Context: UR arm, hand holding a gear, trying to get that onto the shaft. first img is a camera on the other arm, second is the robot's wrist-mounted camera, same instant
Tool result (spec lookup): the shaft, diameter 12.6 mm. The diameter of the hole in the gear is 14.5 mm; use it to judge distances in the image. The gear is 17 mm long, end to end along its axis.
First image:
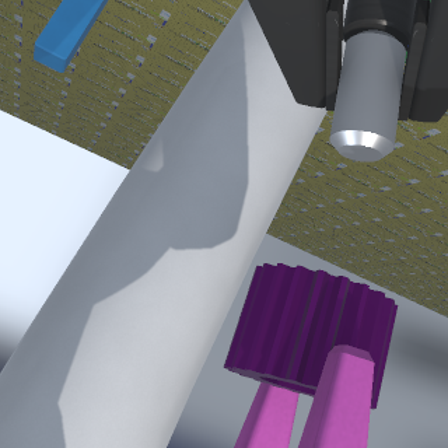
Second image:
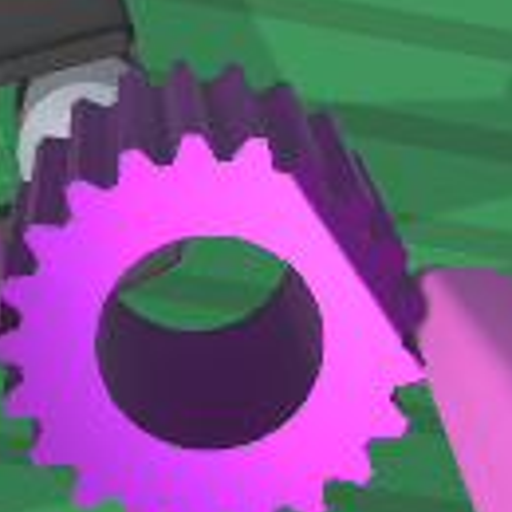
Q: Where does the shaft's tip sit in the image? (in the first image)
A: [360, 153]
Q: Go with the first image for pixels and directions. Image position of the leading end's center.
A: [325, 289]
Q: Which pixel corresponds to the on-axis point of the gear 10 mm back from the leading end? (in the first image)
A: [311, 344]
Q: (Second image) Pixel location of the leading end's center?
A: [194, 238]
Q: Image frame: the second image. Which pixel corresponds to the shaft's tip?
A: [87, 156]
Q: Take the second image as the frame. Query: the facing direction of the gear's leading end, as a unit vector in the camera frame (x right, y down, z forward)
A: [-0.01, -0.16, 0.99]
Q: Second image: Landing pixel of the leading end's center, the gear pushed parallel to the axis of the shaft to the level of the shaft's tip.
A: [171, 164]
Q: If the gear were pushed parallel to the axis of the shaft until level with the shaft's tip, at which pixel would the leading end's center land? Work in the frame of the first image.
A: [345, 164]
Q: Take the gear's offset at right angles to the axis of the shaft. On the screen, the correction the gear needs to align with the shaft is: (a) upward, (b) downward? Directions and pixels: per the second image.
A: (a) upward
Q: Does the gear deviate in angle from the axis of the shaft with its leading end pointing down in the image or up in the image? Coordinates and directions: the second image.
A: Up
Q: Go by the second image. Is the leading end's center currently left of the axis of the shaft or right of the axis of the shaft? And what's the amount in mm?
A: 7.5 mm right
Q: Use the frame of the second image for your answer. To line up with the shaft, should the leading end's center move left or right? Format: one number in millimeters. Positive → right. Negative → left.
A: -7.5
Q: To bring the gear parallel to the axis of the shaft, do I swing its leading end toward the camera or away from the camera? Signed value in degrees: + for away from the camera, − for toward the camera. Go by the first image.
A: -3
